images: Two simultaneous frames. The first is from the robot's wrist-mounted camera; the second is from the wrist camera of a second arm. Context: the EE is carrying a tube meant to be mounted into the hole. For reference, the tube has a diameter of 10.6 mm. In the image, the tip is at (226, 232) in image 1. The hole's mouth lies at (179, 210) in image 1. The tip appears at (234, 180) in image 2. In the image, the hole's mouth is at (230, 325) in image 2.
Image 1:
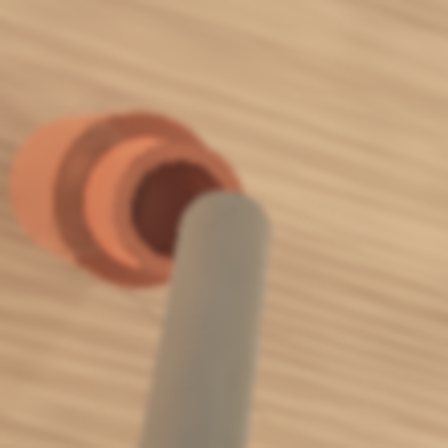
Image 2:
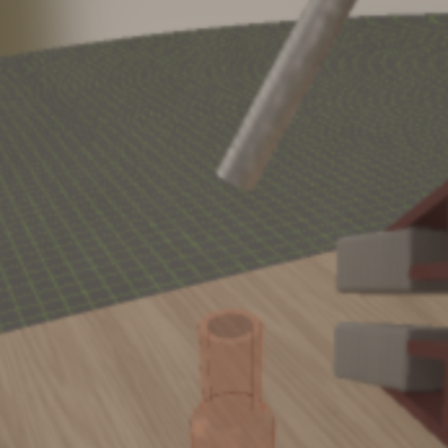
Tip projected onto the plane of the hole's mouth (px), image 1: (162, 216)
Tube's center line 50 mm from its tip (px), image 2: (326, 12)
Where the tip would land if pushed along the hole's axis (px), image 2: (237, 327)
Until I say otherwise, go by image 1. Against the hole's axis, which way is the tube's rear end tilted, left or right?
Left
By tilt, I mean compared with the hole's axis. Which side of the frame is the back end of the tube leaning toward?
Left
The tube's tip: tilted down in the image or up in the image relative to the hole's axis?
Up
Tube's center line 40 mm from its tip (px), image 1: (196, 425)
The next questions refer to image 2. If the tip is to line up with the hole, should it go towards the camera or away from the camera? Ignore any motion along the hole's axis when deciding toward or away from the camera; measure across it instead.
Away
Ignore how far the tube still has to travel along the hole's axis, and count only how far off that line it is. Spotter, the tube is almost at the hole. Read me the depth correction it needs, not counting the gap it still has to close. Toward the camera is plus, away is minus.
-1.2 mm
